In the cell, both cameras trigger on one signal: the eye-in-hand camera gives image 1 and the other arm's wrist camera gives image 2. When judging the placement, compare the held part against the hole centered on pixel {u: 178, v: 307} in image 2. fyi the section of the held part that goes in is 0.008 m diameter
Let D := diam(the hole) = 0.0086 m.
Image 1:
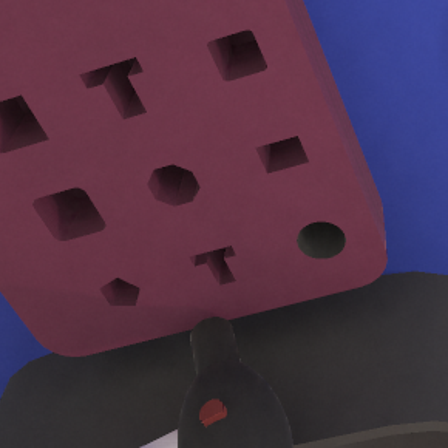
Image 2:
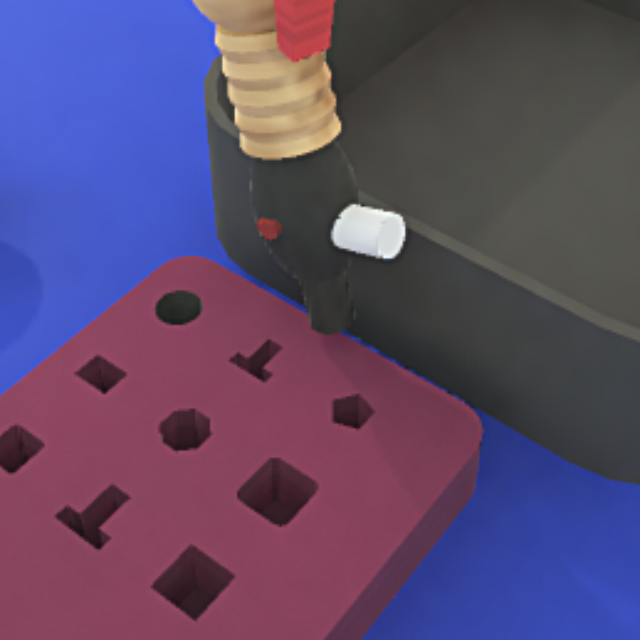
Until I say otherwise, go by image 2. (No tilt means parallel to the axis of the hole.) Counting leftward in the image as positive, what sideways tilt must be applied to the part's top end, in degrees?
-9°
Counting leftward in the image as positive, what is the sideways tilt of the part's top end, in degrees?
9°
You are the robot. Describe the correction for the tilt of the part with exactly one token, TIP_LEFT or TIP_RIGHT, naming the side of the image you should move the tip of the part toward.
TIP_LEFT
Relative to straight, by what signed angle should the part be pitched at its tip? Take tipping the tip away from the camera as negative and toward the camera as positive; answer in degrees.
-14°
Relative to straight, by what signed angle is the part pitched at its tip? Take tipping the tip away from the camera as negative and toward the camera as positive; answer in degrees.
+14°
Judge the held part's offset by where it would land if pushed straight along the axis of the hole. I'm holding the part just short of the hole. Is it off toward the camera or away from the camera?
It's off toward the camera.
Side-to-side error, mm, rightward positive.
27.3 mm
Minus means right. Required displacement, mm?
27.3 mm
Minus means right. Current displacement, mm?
-27.3 mm
